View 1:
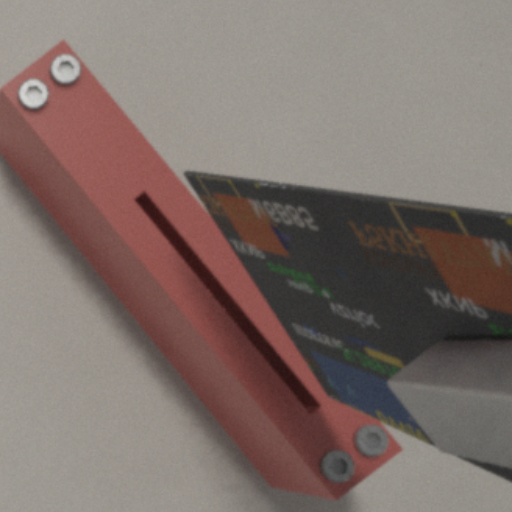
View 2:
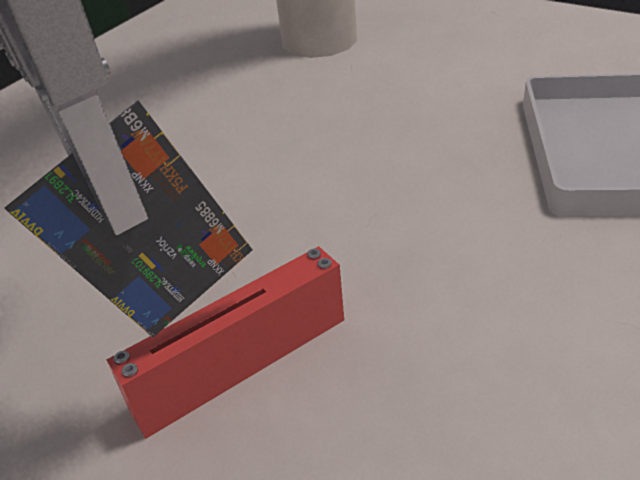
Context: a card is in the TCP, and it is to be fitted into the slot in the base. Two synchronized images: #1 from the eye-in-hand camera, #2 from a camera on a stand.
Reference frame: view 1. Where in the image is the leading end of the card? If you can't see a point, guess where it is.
(259, 287)
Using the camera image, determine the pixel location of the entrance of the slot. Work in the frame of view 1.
(226, 301)
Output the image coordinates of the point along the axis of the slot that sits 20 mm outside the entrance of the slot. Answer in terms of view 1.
(259, 290)
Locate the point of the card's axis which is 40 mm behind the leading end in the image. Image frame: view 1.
(394, 331)
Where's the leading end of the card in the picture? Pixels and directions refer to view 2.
(203, 292)
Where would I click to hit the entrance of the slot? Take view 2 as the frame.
(209, 319)
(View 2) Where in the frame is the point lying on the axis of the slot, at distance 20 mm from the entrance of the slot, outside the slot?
(200, 287)
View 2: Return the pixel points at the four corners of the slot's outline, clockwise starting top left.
(149, 350), (263, 288), (266, 291), (152, 354)
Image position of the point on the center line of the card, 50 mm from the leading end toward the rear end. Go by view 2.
(135, 220)
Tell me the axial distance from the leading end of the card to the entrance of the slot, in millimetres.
17.4 mm
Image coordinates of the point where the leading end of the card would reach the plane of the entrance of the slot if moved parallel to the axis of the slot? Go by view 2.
(211, 321)
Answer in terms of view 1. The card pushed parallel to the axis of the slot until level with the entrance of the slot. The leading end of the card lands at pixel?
(231, 297)
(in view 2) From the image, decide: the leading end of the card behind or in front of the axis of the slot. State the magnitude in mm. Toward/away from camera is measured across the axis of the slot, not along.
in front, 1.1 mm
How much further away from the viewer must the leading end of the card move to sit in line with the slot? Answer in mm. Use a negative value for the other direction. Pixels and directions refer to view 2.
+1.1
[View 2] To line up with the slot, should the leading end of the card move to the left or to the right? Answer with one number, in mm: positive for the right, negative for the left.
-0.5
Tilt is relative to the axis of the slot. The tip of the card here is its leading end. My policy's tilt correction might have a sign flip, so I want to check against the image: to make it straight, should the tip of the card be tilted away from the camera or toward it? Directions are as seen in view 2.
The tip should be tilted toward the camera.
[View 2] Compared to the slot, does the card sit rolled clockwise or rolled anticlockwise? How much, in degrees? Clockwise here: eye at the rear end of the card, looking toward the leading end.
0 deg
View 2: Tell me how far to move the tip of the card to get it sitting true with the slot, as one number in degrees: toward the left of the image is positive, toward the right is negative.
19°
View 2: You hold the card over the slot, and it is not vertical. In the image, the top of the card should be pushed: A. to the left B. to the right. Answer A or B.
B
